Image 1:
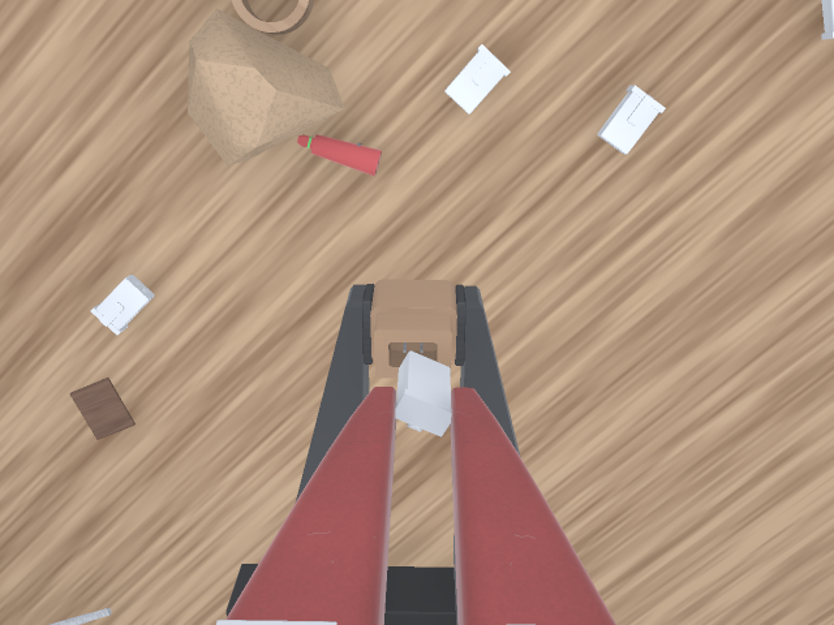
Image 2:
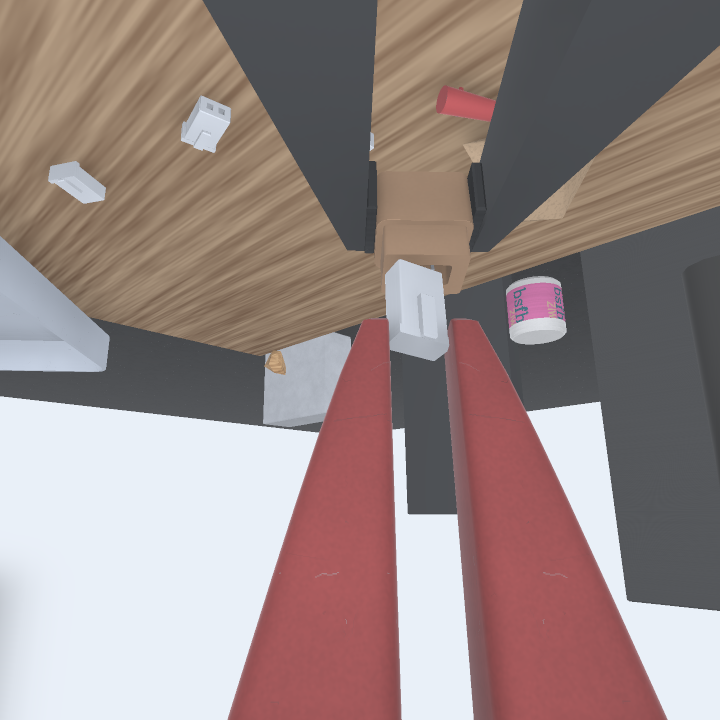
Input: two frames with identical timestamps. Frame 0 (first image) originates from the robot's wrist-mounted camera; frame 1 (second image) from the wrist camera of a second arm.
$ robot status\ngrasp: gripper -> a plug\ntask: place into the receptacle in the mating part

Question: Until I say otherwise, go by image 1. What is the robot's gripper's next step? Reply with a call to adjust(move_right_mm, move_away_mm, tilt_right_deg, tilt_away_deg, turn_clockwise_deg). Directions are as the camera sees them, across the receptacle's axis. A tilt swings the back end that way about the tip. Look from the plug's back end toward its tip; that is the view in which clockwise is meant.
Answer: adjust(-2.9, -2.7, 0, 0, -26)
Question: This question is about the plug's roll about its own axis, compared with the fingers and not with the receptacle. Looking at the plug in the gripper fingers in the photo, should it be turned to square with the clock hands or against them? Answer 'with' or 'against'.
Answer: against
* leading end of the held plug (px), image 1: [424, 368]
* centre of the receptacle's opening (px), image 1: [412, 354]
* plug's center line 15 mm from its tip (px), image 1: [423, 404]
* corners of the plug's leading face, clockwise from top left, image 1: [409, 349], [450, 367], [438, 386], [397, 369]
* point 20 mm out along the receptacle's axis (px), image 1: [411, 403]
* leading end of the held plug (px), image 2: [413, 273]
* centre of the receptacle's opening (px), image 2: [424, 275]
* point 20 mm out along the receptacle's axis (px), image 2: [429, 350]
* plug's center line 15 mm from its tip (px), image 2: [416, 330]
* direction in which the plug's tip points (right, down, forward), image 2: [-0.01, -0.88, 0.47]
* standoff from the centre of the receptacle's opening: 2 mm
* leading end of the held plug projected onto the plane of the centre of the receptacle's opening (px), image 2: [412, 267]
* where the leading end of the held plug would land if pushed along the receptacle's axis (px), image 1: [424, 364]
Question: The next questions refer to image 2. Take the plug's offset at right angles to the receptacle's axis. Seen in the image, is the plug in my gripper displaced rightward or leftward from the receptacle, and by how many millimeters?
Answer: Leftward, 2 mm
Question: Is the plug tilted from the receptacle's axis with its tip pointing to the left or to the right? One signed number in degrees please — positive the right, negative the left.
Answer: 0
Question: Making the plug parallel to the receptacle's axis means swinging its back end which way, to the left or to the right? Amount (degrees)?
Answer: 0°
